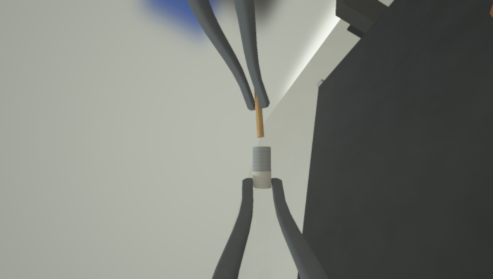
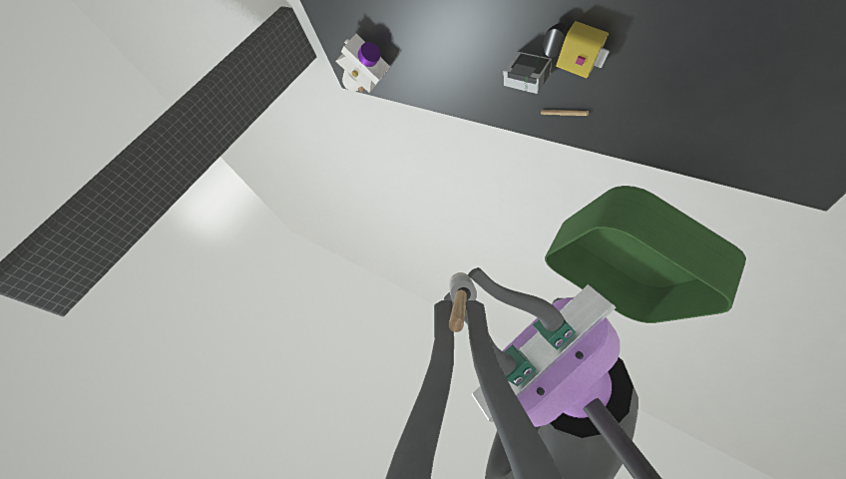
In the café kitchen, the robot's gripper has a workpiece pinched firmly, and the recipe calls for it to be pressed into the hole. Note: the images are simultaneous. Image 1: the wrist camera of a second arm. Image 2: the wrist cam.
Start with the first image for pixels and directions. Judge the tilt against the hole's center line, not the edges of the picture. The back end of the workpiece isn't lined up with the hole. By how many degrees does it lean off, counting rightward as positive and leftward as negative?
-3°

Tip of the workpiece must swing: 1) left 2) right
1

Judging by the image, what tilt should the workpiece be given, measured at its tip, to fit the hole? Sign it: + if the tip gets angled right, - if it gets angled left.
-3°

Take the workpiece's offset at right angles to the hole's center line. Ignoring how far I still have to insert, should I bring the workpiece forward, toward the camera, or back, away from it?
I should bring it forward.

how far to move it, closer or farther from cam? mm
closer, 2 mm

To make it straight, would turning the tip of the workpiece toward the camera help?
No

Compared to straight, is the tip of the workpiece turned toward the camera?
Yes

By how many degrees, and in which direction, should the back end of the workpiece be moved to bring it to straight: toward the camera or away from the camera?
4°, toward the camera
